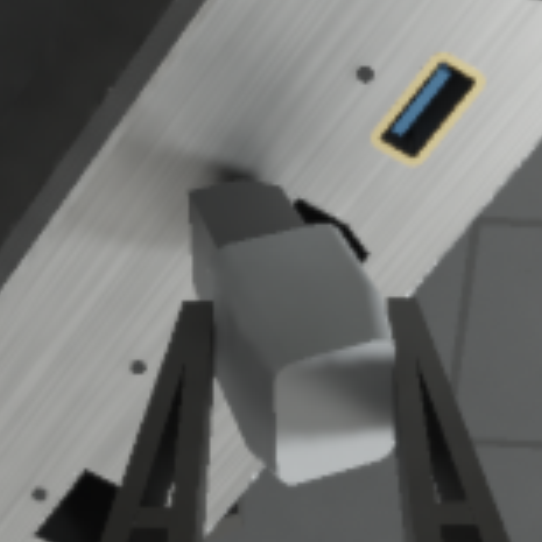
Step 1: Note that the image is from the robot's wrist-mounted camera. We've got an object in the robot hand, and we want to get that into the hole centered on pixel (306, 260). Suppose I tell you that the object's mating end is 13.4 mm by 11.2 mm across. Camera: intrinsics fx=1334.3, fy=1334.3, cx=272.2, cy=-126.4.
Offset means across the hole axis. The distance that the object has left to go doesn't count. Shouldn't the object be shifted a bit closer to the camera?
No
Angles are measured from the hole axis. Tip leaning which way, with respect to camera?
Away from the camera.
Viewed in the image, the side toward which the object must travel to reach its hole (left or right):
Right
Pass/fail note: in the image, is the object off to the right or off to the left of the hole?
Off to the left
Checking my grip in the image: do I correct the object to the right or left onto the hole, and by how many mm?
Right, 8.4 mm
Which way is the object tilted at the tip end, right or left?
Left
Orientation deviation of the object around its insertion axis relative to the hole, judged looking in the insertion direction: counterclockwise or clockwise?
counterclockwise
